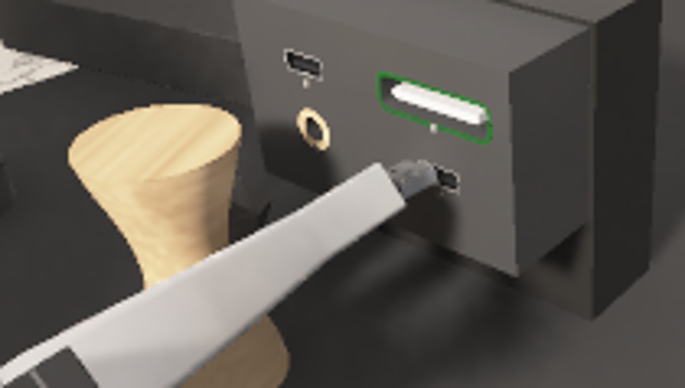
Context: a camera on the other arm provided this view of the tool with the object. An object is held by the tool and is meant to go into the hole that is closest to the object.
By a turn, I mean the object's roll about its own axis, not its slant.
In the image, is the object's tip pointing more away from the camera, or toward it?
Away
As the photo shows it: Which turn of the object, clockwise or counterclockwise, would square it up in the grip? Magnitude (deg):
Counterclockwise, 23°
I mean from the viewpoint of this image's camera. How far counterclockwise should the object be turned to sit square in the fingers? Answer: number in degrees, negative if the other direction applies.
23
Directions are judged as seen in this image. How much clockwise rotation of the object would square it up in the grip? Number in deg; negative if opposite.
-23
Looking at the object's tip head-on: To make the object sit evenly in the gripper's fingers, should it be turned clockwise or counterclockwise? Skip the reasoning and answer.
Clockwise
